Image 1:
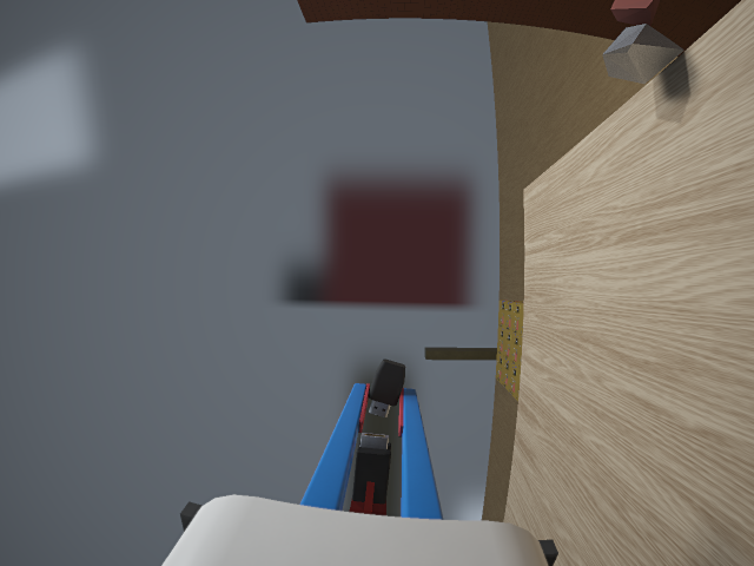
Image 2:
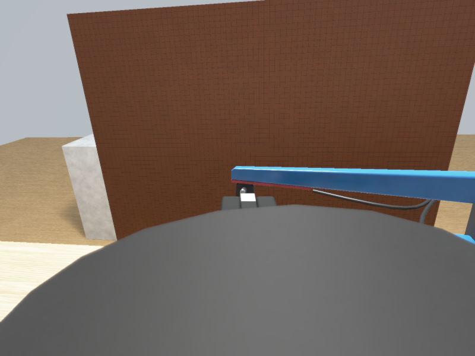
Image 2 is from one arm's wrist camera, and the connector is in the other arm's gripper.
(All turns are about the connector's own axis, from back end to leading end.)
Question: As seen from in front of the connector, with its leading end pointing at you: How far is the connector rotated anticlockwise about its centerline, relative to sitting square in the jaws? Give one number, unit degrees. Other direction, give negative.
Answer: -1

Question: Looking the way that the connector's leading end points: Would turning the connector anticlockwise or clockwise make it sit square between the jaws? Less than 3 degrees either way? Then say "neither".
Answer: neither

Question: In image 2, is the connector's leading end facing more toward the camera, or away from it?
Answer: Toward
